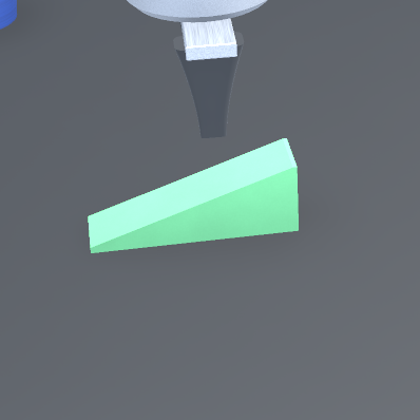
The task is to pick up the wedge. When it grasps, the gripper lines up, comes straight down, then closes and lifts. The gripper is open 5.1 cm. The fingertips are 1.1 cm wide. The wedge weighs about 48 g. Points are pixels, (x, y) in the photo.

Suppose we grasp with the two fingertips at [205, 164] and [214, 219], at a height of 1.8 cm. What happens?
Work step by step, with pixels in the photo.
Way in: clear.
The fingers overlap it by 0.6 cm from their tips.
Width at the pads: 2.8 cm
Once gripped, the pads press on it head-on.
Weight: about 48 g
Center of mass: [219, 201], 0.4 cm horizontally from the middle of where it's gripped
The pads can hold that.
Answer: It's held firmly, and lifts cleanly.
